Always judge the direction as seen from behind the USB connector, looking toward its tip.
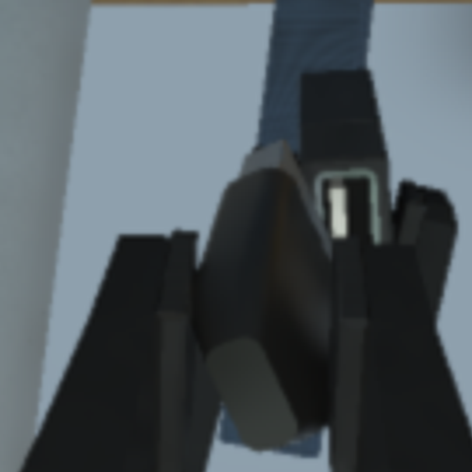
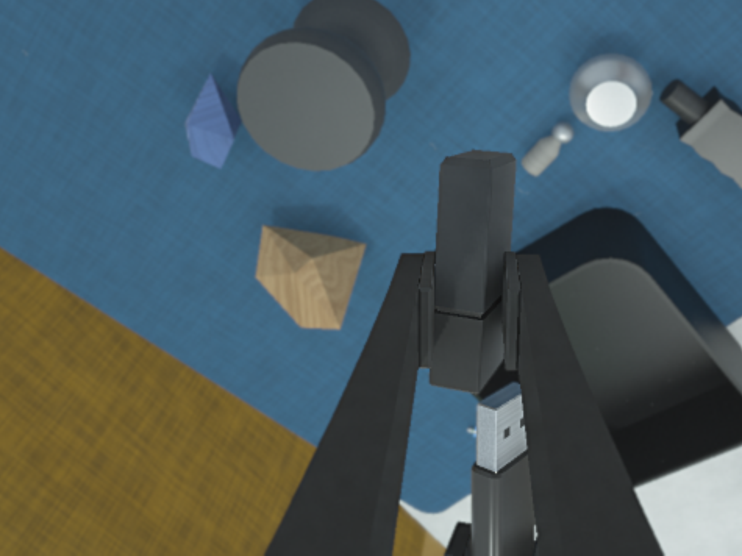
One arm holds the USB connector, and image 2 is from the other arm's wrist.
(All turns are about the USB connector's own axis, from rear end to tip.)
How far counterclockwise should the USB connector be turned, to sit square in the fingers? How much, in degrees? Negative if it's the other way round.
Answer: -25.8
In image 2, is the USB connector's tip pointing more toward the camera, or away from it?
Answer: Toward
